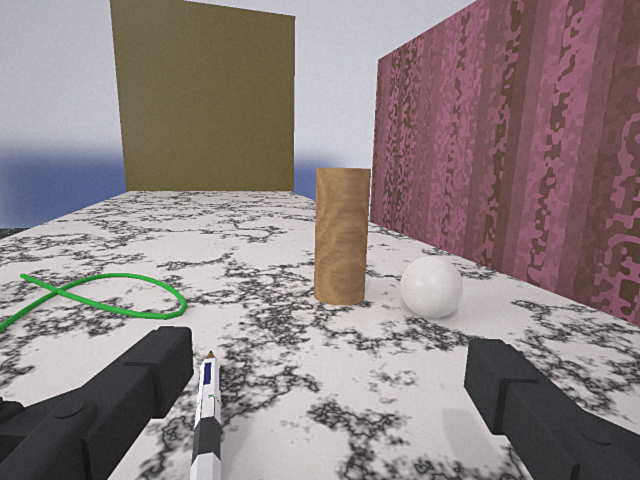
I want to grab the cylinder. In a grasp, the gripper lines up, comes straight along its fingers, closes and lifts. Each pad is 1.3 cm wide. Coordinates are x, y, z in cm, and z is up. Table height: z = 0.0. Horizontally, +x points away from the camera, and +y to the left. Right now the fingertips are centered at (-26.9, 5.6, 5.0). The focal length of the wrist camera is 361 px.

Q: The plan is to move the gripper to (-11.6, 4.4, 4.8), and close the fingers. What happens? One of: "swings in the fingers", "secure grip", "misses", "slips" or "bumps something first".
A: misses
